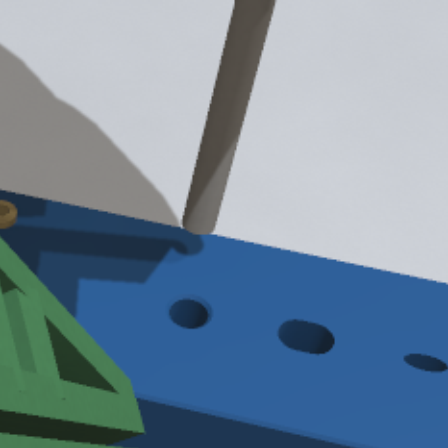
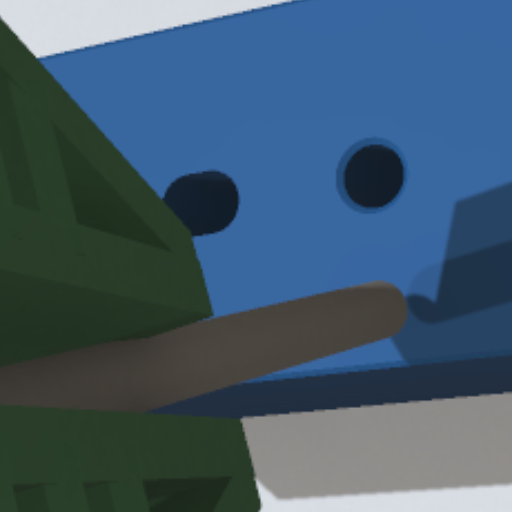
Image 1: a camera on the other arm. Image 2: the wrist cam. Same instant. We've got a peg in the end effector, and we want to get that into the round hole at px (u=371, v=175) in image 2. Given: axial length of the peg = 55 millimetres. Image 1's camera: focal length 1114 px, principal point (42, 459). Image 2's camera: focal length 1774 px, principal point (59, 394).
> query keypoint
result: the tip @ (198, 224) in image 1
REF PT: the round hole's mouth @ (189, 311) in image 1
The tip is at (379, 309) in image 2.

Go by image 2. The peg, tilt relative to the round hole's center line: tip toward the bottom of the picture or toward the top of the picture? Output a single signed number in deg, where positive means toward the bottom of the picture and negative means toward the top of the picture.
-9

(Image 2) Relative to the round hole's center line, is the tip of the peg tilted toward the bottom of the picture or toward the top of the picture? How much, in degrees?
Up, 9 deg

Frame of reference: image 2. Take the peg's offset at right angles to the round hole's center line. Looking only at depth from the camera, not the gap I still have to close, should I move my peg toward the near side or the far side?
Toward the far side.

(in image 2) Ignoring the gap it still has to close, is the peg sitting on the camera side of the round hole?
Yes

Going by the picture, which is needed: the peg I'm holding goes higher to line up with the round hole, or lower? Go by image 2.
higher

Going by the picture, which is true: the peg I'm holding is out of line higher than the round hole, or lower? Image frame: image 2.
lower
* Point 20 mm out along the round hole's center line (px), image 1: (216, 186)
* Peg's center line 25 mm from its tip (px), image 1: (246, 35)
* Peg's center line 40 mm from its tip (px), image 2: (93, 386)
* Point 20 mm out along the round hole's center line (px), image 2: (257, 137)
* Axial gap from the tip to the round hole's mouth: 4 mm
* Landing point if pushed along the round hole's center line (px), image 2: (401, 313)
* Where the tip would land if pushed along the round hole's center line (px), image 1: (193, 249)

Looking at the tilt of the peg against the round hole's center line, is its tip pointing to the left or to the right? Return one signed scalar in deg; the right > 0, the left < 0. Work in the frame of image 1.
-2
